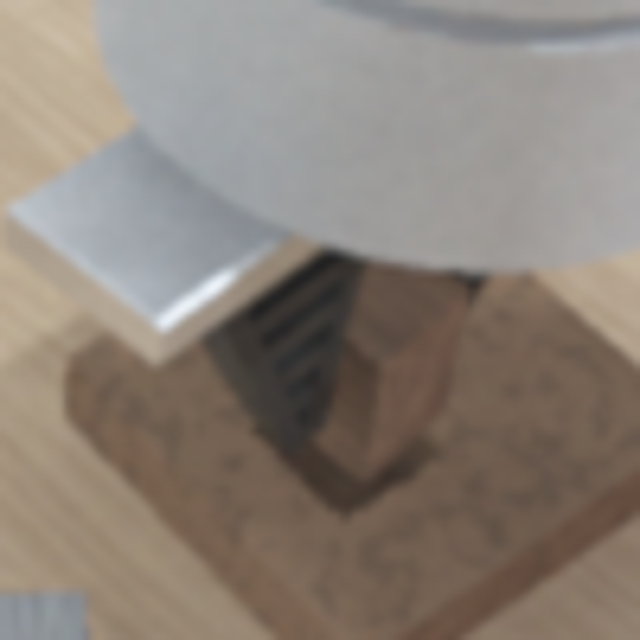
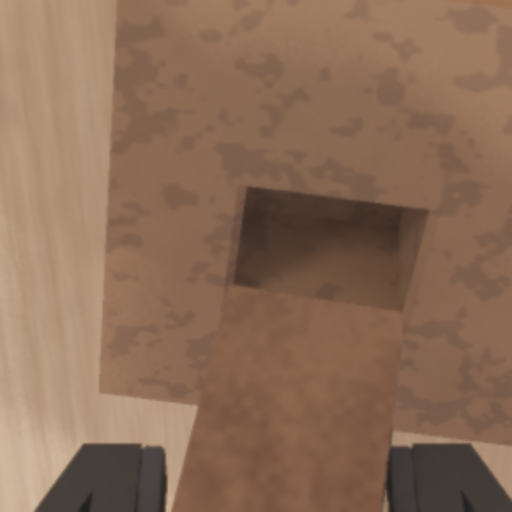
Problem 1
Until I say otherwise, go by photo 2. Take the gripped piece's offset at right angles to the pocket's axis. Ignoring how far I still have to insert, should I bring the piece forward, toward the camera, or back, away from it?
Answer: I should bring it forward.
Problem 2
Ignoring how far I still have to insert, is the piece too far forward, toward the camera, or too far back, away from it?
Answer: It's too far back.
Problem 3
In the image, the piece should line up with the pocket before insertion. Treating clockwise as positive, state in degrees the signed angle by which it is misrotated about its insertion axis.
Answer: -6°
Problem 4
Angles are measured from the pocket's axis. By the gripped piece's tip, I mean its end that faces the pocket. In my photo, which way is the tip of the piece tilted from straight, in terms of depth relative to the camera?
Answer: Toward the camera
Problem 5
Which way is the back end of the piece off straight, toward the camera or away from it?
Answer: Away from the camera, by 3°.
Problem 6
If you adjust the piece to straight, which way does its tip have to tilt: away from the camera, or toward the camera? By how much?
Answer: Away from the camera, 3 degrees
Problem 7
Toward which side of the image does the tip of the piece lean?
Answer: Right
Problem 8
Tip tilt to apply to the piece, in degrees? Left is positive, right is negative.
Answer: +7°
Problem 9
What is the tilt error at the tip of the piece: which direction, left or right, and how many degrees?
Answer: Right, 7°
